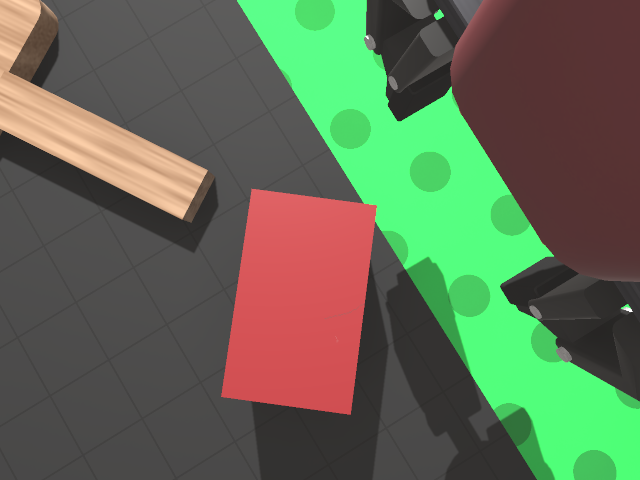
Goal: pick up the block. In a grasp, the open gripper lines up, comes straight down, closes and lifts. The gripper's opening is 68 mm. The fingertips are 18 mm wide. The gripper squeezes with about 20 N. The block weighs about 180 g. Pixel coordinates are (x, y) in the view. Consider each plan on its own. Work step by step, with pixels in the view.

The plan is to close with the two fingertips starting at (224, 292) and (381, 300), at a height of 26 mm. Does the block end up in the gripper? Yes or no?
Way in: clear.
The fingers overlap it by 27 mm from their tips.
Width at the pads: 48 mm
Once gripped, the pads press on it about 5° from head-on.
Weight: about 180 g
Center of mass: (303, 295), 2 mm horizontally from the middle of where it's gripped
The pads can hold that.
Answer: Yes

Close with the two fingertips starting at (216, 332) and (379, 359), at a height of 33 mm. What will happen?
Way in: clear.
The fingers overlap it by 21 mm from their tips.
Width at the pads: 47 mm
Once gripped, the pads press on it head-on.
Weight: about 180 g
Center of mass: (303, 295), 20 mm horizontally from the middle of where it's gripped
The pads can hold that.
Answer: It's held firmly, and lifts cleanly.

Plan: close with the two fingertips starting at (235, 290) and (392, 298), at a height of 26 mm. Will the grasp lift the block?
Way in: clear.
The fingers overlap it by 28 mm from their tips.
Width at the pads: 48 mm
Once gripped, the pads press on it head-on.
Weight: about 180 g
Center of mass: (303, 295), 1 mm horizontally from the middle of where it's gripped
The pads can hold that.
Answer: Yes.

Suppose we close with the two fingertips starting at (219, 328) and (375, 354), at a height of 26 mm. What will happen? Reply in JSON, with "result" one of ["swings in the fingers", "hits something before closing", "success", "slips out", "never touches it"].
Way in: clear.
The fingers overlap it by 28 mm from their tips.
Width at the pads: 47 mm
Once gripped, the pads press on it head-on.
Weight: about 180 g
Center of mass: (303, 295), 20 mm horizontally from the middle of where it's gripped
The pads can hold that.
Answer: {"result": "success"}

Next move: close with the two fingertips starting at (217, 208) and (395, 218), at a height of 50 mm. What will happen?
Way in: clear.
The fingers overlap it by 4 mm from their tips.
Width at the pads: 47 mm
Once gripped, the pads press on it head-on.
Weight: about 180 g
Center of mass: (303, 295), 32 mm horizontally from the middle of where it's gripped
The pads can hold that.
Answer: It's held firmly, and lifts cleanly.
